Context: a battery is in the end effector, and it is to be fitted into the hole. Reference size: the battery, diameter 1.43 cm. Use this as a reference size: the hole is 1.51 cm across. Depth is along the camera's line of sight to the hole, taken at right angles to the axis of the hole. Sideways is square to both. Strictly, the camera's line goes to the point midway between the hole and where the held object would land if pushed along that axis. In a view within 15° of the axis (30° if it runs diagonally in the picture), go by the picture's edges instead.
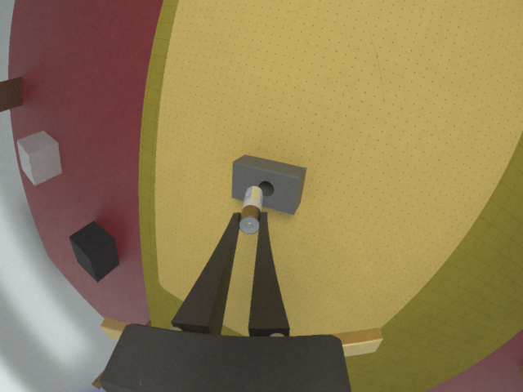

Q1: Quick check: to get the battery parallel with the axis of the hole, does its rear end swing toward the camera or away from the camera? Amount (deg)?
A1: 14° away

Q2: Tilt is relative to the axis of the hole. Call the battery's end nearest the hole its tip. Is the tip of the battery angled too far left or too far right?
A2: Too far left

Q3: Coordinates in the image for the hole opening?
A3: (266, 188)

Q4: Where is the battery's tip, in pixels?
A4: (254, 193)

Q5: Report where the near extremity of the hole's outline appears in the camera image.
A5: (271, 183)

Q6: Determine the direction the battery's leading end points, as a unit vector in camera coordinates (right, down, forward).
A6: [0.04, -0.42, 0.91]

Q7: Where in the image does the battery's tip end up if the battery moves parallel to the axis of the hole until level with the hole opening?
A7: (262, 185)
